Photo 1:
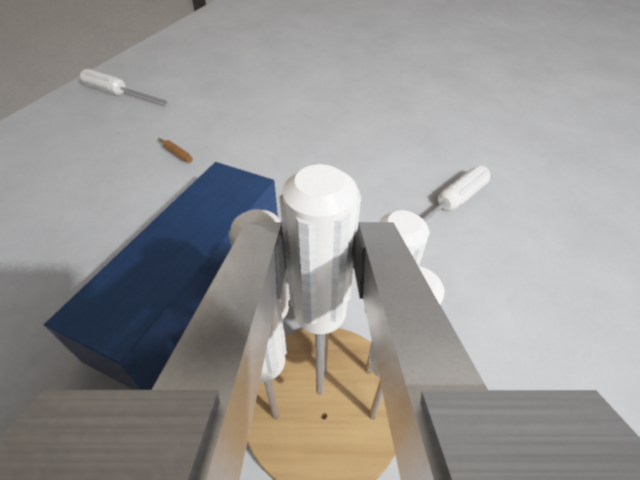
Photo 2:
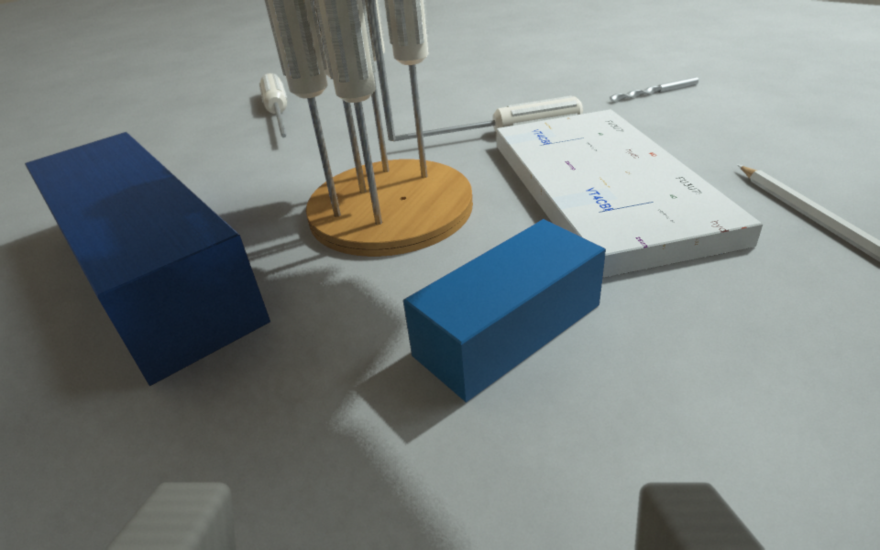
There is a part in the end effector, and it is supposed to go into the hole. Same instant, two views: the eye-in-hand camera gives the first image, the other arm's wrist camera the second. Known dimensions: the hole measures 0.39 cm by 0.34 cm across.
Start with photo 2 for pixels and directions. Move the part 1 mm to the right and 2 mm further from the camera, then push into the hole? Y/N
Yes. It's already straight, so go ahead.
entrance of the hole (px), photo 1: (323, 416)
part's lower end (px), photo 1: (319, 391)
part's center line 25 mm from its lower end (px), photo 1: (319, 369)
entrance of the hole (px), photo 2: (403, 198)
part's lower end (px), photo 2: (392, 139)
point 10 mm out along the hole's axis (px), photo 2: (400, 181)
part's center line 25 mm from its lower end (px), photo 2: (384, 90)
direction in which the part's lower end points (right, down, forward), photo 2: [0.09, 0.79, 0.60]
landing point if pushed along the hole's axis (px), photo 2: (400, 200)
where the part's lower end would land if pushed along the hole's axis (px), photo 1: (319, 415)
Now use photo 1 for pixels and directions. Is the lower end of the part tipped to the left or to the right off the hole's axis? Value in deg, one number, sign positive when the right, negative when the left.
1
